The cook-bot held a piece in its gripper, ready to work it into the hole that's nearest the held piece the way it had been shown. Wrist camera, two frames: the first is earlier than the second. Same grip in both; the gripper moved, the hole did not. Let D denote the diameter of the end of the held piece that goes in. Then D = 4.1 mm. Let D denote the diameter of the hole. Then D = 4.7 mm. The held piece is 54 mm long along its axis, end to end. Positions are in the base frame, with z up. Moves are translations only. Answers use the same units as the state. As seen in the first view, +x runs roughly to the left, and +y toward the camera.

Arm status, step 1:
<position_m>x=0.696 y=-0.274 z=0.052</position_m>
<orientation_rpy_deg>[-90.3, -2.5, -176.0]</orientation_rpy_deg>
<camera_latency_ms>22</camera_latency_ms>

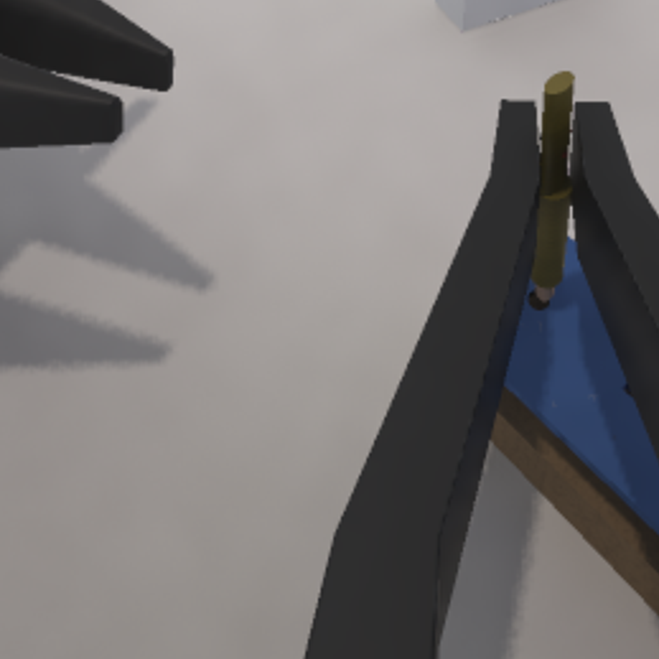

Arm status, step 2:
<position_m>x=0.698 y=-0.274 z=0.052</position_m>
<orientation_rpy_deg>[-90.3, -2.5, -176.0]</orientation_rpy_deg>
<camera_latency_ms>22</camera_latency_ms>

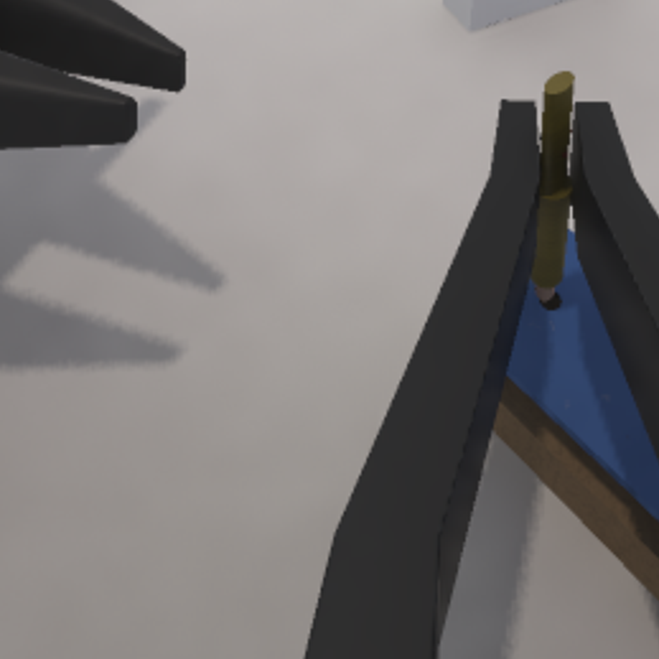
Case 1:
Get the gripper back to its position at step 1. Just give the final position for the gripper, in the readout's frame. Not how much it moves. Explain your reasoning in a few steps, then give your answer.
Now at x=0.698 y=-0.274 z=0.052
Move by x=-0.002 y=0.000 z=0.000
x: 0.698 - 0.002 = 0.696
y: -0.274 + 0.000 = -0.274
z: 0.052 + 0.000 = 0.052
Final answer: x=0.696 y=-0.274 z=0.052
